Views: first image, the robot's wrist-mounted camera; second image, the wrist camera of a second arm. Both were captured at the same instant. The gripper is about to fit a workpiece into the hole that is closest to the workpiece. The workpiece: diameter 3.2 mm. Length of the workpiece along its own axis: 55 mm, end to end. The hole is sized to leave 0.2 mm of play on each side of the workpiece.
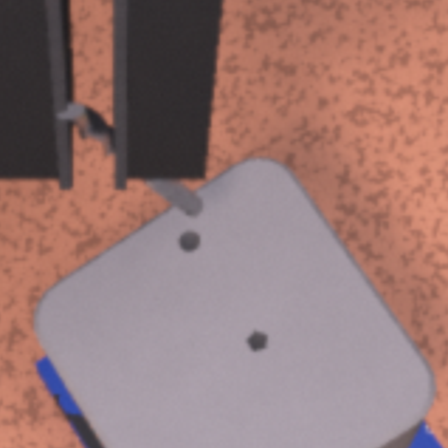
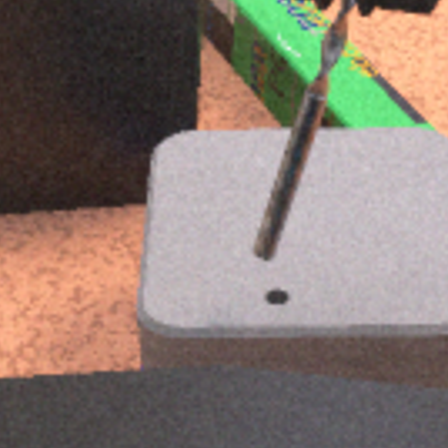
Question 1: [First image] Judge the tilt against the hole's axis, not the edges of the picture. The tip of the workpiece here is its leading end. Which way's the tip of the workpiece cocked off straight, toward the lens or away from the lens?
Away
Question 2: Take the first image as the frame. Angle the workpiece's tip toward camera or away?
toward
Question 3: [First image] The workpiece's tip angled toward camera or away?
away
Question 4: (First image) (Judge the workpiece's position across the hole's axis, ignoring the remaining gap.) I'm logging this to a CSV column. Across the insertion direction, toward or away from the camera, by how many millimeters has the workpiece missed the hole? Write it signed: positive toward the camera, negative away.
-1.4
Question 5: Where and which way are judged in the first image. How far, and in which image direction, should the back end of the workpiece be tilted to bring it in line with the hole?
11.8° to the right
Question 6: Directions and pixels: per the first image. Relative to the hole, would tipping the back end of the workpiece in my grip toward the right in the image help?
Yes
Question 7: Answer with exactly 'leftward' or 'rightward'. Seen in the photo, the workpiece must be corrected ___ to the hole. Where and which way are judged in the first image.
leftward
